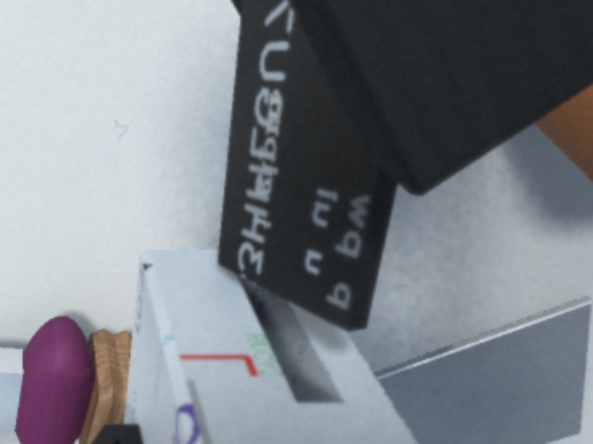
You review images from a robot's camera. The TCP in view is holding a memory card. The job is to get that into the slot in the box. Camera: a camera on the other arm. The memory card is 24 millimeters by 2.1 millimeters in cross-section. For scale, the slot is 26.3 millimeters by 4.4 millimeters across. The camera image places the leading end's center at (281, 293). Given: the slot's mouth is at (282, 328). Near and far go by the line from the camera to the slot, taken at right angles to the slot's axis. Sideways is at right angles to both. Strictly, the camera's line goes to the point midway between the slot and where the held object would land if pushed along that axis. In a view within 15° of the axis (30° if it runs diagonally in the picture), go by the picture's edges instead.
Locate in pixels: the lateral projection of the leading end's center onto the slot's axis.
(288, 303)
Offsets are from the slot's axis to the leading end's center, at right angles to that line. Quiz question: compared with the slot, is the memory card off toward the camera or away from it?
Away from it
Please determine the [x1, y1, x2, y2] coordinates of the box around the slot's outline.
[235, 272, 344, 402]
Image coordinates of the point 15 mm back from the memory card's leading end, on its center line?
(304, 138)
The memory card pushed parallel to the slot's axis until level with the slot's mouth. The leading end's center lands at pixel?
(275, 317)
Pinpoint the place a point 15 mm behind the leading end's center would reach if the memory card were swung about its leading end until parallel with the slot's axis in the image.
(318, 144)
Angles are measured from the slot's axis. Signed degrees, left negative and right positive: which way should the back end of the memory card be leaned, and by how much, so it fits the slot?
+5.3°
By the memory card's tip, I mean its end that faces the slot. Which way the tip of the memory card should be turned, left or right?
It should be turned to the left.
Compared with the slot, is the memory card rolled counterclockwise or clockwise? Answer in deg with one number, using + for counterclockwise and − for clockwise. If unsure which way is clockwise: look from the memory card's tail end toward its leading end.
16.5
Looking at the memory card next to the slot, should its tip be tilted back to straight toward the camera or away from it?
Its tip should be tilted back away from the camera.
